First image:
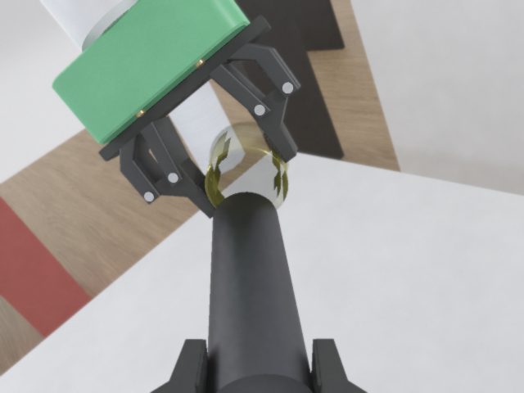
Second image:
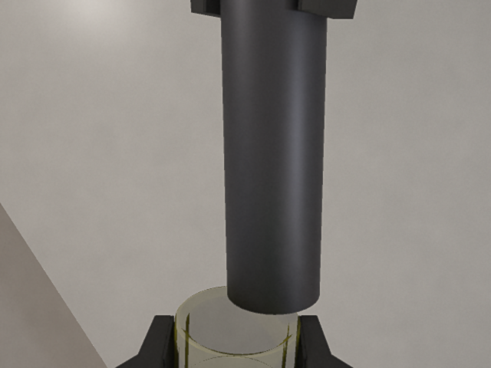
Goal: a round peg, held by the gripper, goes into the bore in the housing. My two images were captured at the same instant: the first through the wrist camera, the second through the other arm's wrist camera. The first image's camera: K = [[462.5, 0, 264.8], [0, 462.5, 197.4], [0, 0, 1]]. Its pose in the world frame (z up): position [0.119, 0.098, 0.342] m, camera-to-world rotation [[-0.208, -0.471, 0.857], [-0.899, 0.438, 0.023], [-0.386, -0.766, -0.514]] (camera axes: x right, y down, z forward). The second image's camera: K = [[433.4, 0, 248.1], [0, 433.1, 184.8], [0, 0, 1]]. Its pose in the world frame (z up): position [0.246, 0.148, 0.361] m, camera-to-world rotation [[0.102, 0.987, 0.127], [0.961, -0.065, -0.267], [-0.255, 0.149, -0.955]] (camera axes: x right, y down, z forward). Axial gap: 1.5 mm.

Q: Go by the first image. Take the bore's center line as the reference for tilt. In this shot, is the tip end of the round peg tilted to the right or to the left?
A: It's tilted to the left.

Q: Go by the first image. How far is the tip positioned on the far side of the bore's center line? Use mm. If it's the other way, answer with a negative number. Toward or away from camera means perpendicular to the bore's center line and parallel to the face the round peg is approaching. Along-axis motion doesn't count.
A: 17.3

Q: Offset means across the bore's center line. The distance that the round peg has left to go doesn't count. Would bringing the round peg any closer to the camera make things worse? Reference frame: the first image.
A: No
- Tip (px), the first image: (245, 220)
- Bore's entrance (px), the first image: (246, 186)
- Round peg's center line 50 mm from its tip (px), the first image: (251, 290)
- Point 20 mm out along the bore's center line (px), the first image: (244, 207)
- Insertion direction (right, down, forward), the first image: [0.01, -0.47, 0.88]
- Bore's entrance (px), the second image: (238, 316)
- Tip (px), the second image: (273, 291)
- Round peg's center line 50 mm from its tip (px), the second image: (273, 140)
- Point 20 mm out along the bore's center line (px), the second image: (241, 255)
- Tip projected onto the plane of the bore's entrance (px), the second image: (272, 295)
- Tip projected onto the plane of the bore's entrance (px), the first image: (245, 219)

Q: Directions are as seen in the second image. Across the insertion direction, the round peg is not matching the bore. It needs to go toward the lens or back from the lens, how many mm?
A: Toward the lens, 13.8 mm.
